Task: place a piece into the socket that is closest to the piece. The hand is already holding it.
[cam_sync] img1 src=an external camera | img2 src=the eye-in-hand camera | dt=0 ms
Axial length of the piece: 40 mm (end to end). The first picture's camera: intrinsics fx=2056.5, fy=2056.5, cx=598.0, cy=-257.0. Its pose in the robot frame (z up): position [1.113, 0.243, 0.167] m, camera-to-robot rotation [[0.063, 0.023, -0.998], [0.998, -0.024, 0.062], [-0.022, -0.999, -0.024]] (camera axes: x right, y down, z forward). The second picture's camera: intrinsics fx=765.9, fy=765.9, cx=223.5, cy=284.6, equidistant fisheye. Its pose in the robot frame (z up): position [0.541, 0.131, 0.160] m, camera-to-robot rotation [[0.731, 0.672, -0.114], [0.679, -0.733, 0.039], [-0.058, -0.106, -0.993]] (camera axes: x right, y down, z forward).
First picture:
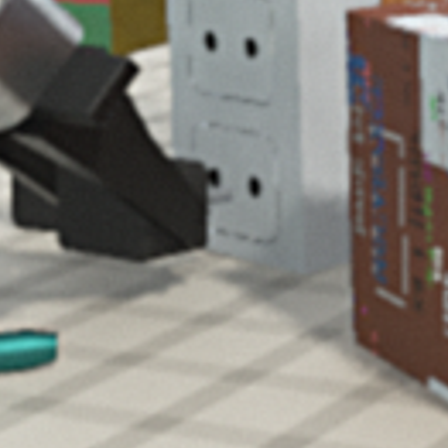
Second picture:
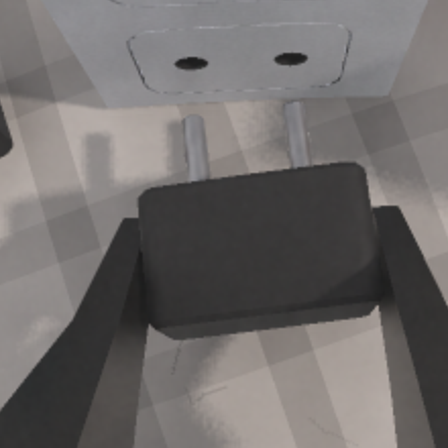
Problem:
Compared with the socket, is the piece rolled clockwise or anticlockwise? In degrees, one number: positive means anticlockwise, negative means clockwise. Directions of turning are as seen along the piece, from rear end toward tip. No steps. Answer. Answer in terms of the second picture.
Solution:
1.8
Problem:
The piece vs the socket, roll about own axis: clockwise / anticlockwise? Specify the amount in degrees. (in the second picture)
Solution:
1.8 deg anticlockwise
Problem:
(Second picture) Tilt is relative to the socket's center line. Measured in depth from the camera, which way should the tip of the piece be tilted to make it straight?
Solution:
Toward the camera
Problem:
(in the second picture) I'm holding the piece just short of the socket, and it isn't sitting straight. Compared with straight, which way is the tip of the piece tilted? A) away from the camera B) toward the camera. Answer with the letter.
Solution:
A
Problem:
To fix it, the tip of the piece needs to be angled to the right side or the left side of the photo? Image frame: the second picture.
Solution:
It needs to be angled to the right side.
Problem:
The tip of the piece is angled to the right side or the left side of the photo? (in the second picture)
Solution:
It is angled to the left side.
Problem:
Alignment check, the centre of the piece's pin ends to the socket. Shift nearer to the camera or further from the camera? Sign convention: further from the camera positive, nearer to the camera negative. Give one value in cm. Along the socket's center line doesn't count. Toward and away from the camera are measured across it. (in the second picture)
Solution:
-0.05
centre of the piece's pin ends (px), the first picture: (206, 190)
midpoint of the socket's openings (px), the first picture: (234, 182)
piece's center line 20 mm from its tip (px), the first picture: (154, 200)
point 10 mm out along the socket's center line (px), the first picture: (207, 188)
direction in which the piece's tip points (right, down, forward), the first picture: [0.60, 0.02, 0.80]
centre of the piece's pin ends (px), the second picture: (242, 111)
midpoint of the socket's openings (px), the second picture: (241, 61)
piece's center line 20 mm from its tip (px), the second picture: (255, 212)
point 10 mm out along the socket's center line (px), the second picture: (243, 110)
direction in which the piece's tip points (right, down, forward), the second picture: [-0.11, -0.98, 0.17]
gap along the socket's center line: 1.00 cm
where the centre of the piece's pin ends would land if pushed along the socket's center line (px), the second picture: (240, 62)
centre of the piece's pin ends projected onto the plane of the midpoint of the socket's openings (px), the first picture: (234, 183)
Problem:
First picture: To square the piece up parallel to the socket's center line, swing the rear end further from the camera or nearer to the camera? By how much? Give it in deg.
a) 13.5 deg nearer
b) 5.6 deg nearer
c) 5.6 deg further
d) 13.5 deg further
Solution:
c
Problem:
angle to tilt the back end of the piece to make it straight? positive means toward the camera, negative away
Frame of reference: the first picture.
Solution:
-5.6°
